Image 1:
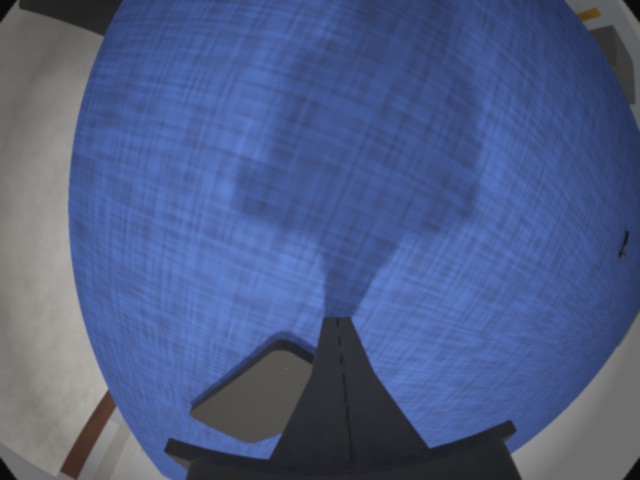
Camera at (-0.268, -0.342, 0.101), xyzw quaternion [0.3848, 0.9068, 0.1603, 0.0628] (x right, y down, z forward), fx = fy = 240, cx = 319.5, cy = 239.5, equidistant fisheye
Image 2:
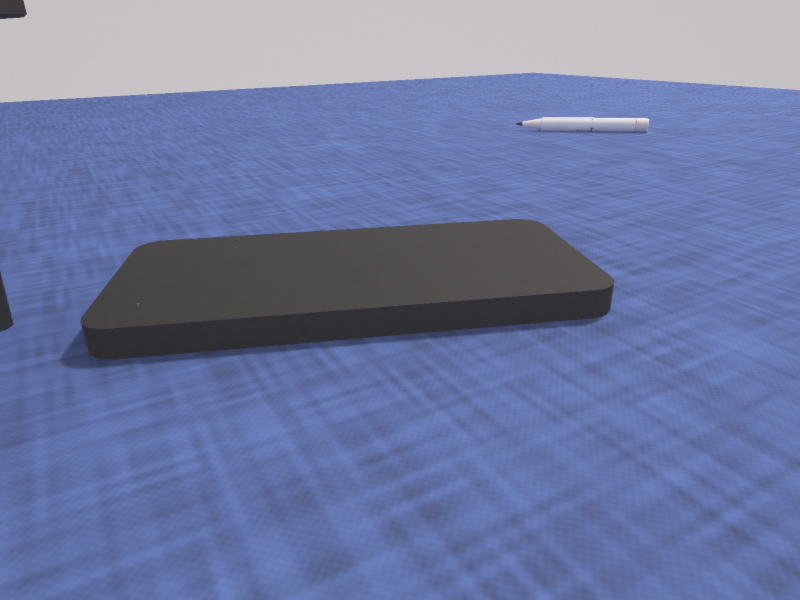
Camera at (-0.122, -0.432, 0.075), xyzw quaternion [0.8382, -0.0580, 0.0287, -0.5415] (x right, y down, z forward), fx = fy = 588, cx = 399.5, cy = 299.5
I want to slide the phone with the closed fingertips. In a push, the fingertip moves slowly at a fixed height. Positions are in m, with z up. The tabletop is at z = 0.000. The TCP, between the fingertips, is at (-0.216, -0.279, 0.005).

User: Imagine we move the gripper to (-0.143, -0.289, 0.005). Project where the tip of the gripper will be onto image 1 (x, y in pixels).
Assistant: (243, 374)

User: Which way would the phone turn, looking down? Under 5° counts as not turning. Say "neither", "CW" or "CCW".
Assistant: CCW
